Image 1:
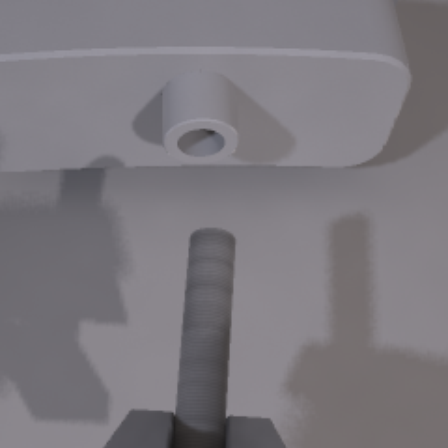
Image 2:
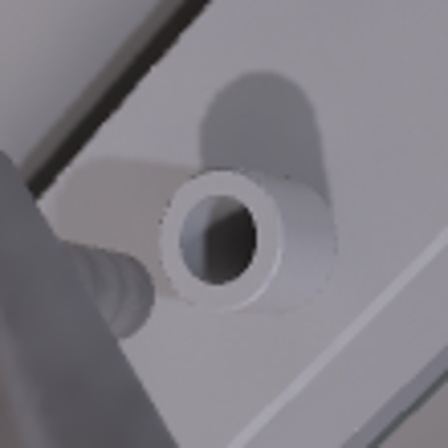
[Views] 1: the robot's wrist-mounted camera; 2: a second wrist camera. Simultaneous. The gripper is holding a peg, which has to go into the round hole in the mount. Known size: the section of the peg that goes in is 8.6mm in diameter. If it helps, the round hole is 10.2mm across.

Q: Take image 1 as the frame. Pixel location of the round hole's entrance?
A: (201, 143)
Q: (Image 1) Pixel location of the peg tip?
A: (212, 239)
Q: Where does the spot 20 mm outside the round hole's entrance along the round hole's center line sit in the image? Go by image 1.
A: (204, 222)
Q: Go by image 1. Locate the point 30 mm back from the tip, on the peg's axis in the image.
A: (202, 391)
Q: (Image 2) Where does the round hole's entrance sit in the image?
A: (217, 239)
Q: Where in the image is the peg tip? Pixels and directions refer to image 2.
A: (115, 296)
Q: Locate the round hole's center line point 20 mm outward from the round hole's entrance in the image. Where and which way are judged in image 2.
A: (119, 228)
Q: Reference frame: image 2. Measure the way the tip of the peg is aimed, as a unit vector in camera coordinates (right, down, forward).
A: [0.56, 0.13, 0.82]
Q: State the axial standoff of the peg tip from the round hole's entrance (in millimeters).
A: 29.1 mm
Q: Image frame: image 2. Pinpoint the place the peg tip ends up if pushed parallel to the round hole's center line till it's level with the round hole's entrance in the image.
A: (261, 304)
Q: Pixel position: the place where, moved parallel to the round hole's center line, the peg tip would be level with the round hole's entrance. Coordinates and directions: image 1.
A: (206, 116)
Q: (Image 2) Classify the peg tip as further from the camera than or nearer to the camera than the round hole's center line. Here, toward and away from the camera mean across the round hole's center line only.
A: nearer
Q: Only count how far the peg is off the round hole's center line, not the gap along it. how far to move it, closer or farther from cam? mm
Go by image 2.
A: farther, 6.3 mm
